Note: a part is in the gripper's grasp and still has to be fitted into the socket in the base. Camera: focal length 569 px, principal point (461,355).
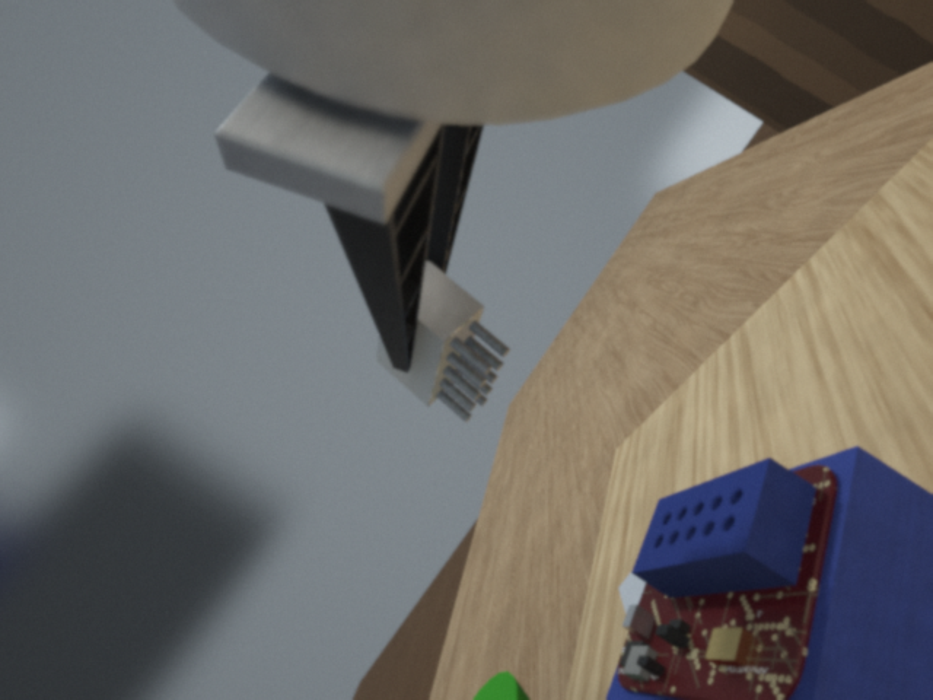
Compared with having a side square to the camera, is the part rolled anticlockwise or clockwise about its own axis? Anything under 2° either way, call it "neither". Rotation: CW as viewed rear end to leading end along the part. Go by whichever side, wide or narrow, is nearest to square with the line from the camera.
anticlockwise

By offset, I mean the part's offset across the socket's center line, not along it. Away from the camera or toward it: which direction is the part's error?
Away from the camera.

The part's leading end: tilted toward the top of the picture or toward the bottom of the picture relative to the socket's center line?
down

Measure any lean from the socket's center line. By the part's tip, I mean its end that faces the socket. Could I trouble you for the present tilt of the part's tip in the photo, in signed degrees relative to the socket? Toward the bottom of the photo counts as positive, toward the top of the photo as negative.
+7.1°

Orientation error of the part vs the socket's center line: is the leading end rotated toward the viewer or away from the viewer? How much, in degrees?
12.3° toward

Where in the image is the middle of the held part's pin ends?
(486,388)

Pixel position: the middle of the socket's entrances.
(693,520)

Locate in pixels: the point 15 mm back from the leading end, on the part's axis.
(449,356)

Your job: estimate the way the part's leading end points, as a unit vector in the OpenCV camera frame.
[0.74, 0.63, -0.24]

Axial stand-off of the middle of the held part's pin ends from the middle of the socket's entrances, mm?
69 mm

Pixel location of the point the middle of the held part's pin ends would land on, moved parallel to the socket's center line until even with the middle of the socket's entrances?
(681,516)
